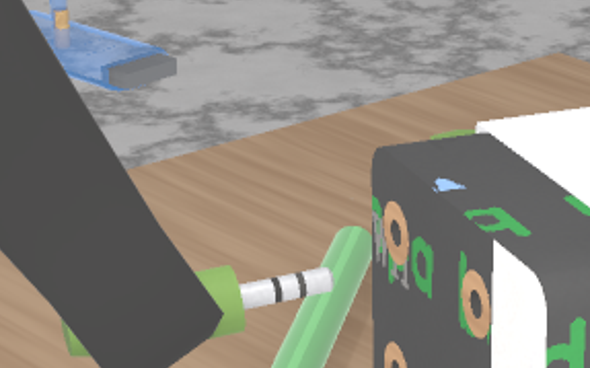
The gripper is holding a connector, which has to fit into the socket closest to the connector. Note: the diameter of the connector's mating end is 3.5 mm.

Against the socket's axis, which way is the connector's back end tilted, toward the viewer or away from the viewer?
away

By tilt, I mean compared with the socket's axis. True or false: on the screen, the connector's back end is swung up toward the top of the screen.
False

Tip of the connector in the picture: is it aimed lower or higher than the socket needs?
higher

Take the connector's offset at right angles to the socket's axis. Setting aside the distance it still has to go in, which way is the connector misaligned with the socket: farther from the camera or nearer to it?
Farther

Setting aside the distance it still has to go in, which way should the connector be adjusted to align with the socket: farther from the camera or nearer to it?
Nearer

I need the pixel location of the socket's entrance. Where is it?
[476, 304]

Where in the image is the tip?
[331, 278]

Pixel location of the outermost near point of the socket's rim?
[481, 303]

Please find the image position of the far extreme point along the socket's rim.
[470, 305]

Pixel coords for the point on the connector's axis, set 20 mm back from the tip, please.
[193, 307]

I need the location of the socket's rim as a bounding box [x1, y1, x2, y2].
[470, 289, 482, 318]

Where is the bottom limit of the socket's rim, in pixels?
[478, 318]

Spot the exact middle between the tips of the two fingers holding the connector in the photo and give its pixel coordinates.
[163, 340]

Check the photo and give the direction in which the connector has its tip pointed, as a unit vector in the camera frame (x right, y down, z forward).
[0.94, -0.23, 0.25]

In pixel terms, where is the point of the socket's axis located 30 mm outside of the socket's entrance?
[278, 337]

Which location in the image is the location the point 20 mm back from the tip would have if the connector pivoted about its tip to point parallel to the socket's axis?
[195, 299]

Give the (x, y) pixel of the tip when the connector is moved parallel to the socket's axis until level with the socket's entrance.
[463, 257]

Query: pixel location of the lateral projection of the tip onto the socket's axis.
[344, 326]
